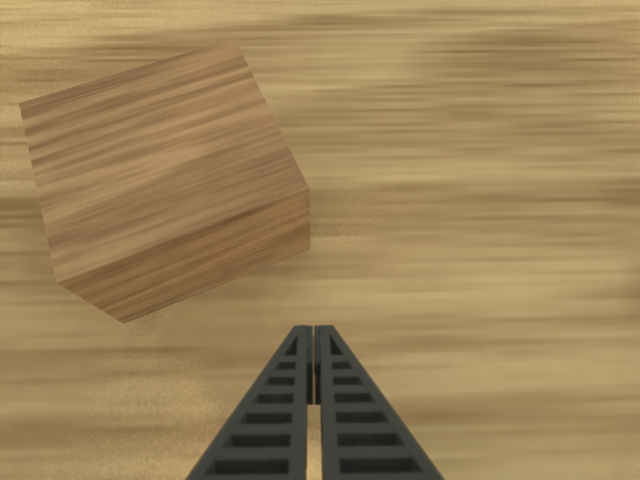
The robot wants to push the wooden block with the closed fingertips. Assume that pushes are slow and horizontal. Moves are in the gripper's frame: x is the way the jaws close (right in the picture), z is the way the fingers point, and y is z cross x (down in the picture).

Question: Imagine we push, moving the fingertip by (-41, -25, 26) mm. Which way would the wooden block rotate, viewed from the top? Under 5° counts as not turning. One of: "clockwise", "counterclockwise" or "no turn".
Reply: clockwise

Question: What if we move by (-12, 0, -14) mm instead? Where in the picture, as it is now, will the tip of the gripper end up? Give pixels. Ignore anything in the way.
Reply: (258, 385)

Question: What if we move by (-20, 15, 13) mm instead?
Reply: (241, 364)

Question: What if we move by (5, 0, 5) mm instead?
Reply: (333, 332)

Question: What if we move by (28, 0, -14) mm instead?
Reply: (446, 382)

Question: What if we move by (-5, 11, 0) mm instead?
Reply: (295, 382)
